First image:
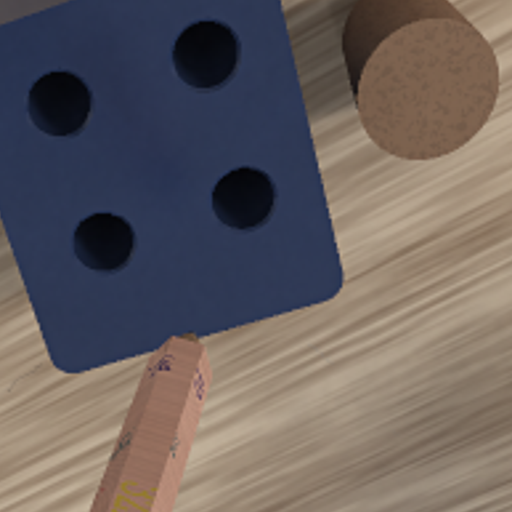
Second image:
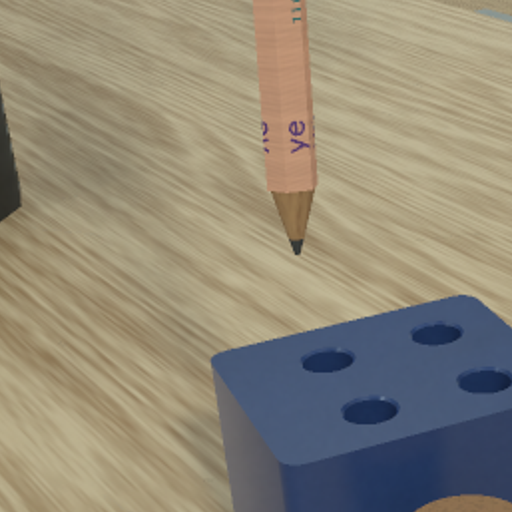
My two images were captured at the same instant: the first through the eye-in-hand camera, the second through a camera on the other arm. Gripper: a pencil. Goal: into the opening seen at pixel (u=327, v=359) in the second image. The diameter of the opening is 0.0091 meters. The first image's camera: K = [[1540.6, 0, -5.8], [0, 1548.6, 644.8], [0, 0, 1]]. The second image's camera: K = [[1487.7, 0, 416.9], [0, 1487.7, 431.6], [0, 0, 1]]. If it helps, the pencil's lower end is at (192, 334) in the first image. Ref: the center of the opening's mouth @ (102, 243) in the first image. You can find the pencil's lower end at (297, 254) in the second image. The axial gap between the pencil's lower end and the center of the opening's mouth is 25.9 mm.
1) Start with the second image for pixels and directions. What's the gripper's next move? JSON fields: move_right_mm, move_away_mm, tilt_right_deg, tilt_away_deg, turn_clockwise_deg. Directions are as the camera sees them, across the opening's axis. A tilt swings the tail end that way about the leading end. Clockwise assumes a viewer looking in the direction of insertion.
{"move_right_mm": 3.1, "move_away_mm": 12.3, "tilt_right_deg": -2, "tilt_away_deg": -10, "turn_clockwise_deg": 0}
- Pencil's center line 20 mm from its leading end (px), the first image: (171, 394)
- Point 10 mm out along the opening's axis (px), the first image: (102, 269)
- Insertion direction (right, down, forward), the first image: [0.06, -0.58, 0.81]
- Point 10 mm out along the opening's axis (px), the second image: (321, 309)
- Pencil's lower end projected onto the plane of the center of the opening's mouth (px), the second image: (313, 393)
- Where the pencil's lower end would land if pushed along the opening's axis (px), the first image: (185, 261)
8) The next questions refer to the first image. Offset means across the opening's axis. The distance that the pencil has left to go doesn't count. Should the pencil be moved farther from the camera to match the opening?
No
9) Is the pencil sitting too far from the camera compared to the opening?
Yes
